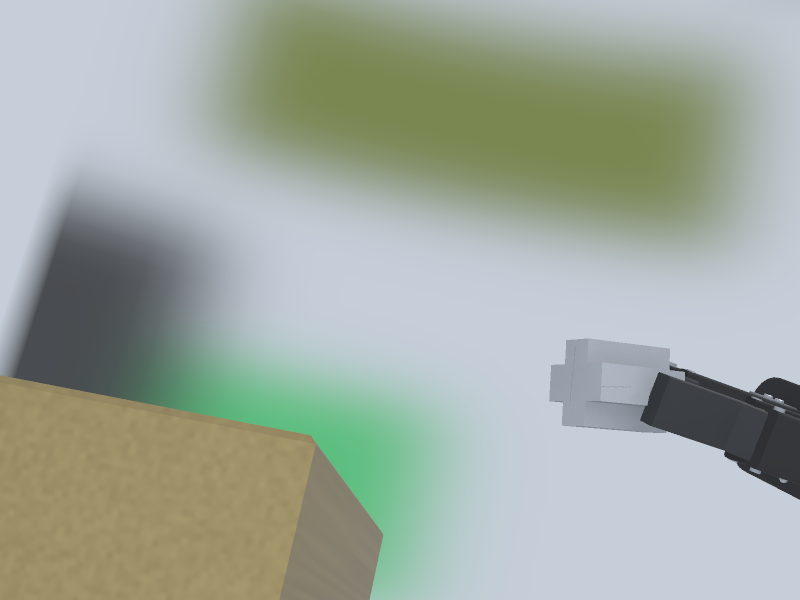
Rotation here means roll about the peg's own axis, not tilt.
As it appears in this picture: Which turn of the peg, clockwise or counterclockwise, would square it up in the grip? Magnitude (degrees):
Clockwise, 16°
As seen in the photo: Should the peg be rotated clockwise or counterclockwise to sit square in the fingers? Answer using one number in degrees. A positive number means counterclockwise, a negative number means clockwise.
-16
